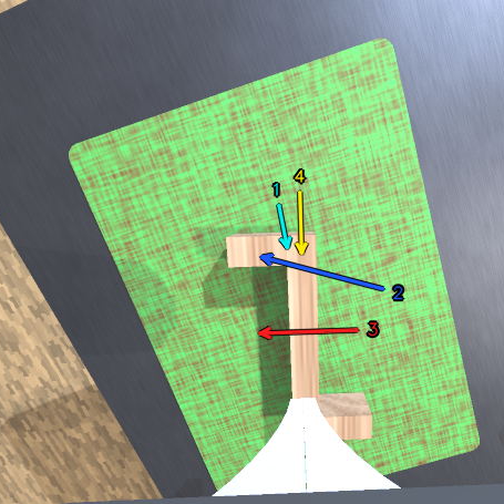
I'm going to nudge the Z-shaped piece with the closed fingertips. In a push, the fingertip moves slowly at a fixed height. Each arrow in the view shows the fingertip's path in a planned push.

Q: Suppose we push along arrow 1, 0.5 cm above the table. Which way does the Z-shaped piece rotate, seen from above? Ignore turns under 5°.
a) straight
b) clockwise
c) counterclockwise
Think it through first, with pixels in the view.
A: The push goes from [278, 205] to [287, 247].
In the view, it goes mostly down.
The center of mass is at [303, 337]. Projected to the push's height, it's at [303, 332].
The push's line passes through the center of mass.
Pushing down, through the center of mass, slides it with almost no turn.
Answer: a
